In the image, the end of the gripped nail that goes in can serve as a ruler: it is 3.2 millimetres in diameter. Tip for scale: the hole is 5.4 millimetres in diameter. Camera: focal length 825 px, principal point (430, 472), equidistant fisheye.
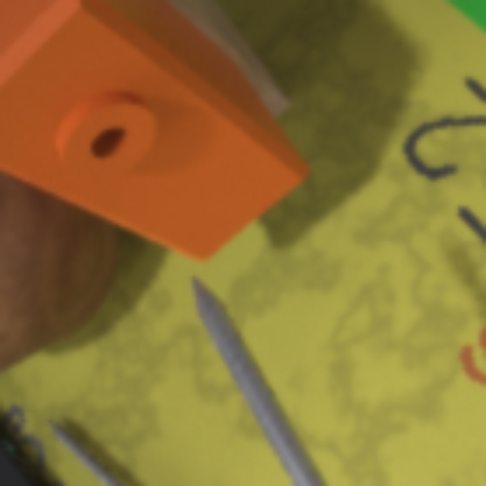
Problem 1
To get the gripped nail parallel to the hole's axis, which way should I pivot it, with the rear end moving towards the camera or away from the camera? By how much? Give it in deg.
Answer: 1° towards
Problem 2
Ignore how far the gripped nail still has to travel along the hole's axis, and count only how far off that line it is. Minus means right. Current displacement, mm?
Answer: -1.0 mm
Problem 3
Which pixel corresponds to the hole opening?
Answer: (110, 142)
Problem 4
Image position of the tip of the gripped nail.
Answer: (193, 276)
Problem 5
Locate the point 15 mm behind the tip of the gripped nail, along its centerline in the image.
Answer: (250, 380)
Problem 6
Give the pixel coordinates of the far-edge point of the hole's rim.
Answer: (116, 154)
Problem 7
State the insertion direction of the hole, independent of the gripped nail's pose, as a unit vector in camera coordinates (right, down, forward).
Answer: [-0.53, -0.83, 0.20]
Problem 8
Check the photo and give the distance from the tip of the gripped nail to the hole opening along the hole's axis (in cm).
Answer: 2.49
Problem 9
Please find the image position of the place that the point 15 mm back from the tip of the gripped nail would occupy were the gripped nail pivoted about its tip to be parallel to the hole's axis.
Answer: (251, 378)
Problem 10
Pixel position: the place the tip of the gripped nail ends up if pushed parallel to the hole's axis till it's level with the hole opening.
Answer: (117, 139)
